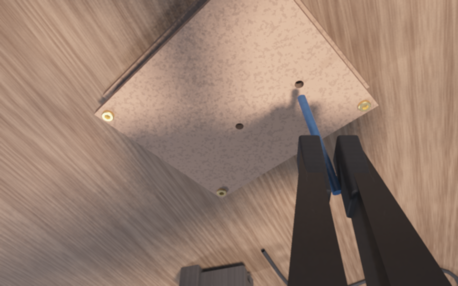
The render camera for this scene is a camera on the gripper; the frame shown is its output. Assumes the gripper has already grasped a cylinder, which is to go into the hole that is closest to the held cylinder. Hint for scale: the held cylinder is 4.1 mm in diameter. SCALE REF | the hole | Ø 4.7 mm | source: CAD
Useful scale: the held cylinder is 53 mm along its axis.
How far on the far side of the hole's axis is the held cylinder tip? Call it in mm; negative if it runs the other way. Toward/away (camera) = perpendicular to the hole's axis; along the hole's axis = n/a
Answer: 1
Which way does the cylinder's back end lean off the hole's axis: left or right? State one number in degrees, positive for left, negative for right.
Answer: -5
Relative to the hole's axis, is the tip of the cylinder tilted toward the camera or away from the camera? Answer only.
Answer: toward
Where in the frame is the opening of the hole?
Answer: (299, 84)
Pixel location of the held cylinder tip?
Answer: (301, 97)
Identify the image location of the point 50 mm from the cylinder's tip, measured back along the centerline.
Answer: (334, 185)
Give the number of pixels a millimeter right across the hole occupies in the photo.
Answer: 2.0
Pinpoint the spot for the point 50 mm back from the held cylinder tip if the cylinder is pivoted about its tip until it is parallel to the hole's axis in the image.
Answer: (319, 173)
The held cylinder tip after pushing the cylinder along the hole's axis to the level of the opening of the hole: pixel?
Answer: (298, 86)
